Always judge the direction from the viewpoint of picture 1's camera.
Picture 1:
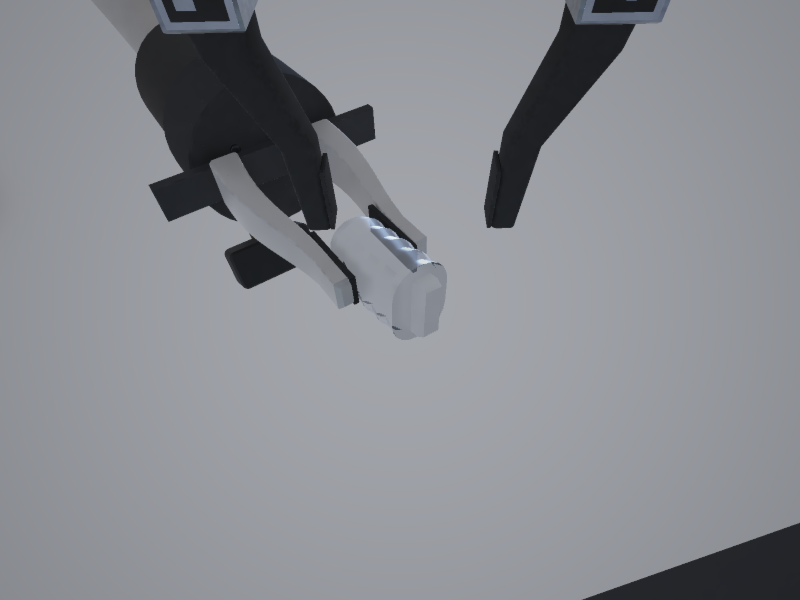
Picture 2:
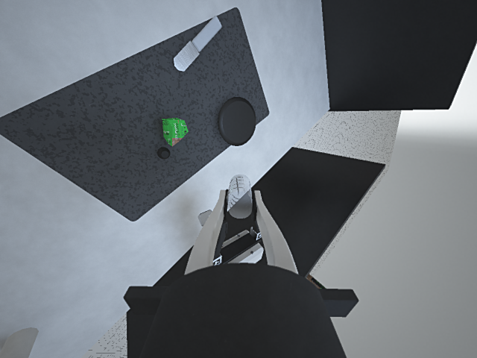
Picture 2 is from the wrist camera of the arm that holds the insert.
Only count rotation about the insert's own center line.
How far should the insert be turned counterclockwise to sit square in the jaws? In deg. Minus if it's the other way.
8.7
